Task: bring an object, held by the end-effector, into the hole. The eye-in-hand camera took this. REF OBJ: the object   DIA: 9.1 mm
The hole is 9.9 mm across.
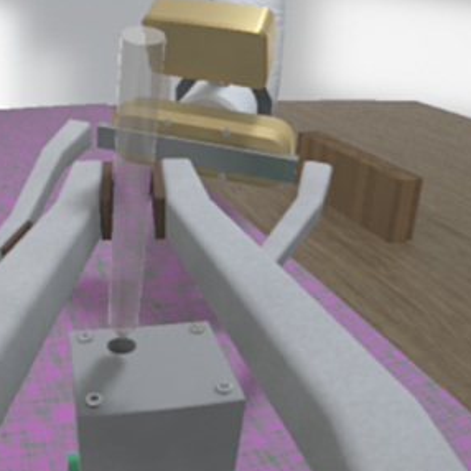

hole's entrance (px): [121, 345]
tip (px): [122, 335]
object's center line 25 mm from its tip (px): [125, 285]
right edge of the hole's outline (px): [136, 345]
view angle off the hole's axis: 55 degrees
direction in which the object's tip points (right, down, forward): [-0.08, 0.76, 0.64]
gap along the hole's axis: 0.0073 m
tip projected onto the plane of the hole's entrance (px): [122, 354]
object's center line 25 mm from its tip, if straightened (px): [122, 266]
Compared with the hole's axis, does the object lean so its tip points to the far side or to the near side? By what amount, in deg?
21 degrees to the far side
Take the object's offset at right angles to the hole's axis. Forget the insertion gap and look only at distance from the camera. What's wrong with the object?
Too close to the camera.
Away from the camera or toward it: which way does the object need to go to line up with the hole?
away
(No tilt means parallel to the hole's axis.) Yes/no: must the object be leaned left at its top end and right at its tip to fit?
yes
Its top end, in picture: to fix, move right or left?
left
